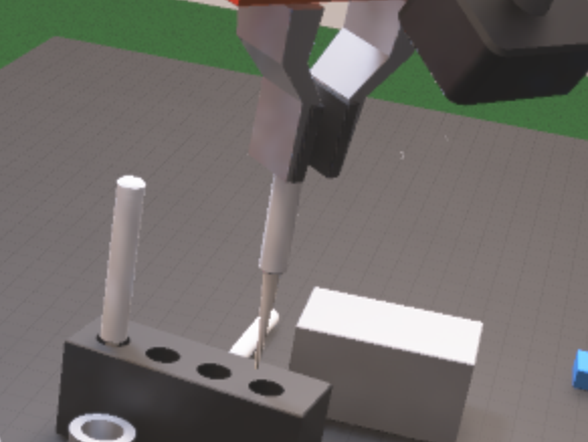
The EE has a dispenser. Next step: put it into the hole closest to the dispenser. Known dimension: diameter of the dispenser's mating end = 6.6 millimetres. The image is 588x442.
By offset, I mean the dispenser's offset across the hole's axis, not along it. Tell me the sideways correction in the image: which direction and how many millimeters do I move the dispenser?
Right, 5 mm

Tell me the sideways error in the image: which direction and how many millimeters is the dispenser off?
Left, 5 mm
